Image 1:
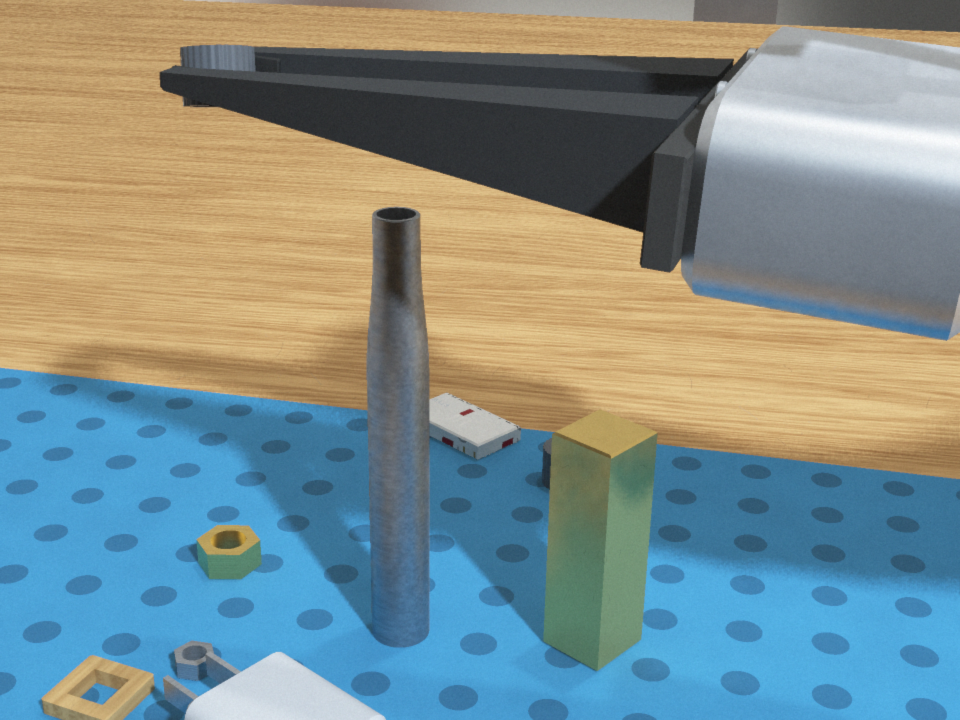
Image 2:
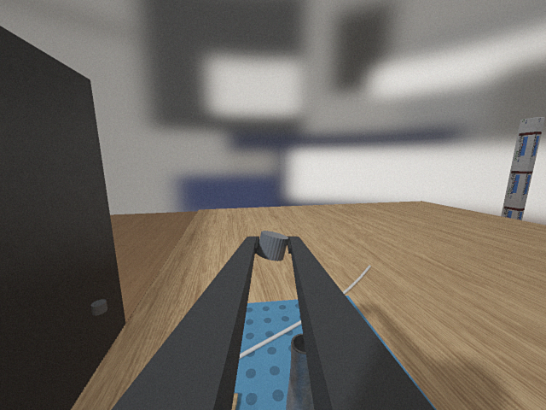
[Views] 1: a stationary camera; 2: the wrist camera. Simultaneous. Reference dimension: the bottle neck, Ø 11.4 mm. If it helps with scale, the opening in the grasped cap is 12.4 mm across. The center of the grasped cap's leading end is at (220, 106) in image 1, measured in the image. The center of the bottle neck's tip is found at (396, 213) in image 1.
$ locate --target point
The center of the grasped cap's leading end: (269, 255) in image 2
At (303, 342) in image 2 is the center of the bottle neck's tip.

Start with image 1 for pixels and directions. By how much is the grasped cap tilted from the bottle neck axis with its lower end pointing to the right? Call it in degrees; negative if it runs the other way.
0
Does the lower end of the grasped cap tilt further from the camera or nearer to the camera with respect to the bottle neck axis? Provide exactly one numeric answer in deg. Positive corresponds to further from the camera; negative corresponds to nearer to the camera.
-15
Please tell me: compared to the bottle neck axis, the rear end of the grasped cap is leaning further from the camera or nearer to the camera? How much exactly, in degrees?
further, 15 degrees
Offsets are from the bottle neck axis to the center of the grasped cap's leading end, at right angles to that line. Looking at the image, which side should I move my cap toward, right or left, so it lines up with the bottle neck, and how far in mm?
Right, 39 mm
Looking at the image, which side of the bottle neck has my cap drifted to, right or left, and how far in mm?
Left, 39 mm
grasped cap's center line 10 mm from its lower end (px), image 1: (217, 60)
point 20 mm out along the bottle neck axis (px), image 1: (395, 130)
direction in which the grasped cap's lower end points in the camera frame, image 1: [0.02, 0.99, 0.15]
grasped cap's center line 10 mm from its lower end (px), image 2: (273, 239)
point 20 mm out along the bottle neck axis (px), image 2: (305, 302)
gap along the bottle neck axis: 26 mm
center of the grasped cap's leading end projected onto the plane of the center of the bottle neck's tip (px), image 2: (269, 295)
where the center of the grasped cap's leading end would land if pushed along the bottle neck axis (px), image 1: (227, 214)
